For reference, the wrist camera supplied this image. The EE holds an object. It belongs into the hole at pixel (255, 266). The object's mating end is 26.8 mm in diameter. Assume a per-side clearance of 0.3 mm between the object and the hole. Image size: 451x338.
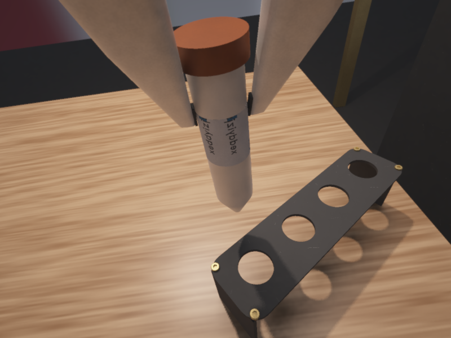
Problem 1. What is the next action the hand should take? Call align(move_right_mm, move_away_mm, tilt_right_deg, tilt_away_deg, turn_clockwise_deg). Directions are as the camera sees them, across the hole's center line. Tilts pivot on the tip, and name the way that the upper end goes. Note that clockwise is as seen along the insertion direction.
align(10.6, -35.7, 1, 5, 0)
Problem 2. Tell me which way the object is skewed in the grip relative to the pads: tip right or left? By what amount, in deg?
2° right
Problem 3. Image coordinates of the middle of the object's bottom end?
(237, 208)
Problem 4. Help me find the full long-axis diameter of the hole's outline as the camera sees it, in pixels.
36
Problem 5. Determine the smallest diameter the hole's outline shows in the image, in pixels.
34
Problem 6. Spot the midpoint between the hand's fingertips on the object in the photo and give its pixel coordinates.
(222, 118)
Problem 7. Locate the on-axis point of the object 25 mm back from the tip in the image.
(234, 190)
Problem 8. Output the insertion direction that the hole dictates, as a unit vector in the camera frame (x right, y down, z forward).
[0.10, 0.73, 0.68]
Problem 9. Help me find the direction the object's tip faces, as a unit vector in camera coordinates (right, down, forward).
[0.12, 0.66, 0.74]
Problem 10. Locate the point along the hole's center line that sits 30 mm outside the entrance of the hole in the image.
(254, 245)
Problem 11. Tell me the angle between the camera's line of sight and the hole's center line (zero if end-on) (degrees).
25
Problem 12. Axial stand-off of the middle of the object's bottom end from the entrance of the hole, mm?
25.8 mm
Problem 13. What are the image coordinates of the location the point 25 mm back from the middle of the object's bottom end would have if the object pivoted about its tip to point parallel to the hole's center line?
(234, 187)
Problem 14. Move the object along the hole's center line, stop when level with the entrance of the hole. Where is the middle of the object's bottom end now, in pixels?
(239, 227)
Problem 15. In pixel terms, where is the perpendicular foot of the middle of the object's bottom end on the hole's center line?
(254, 248)
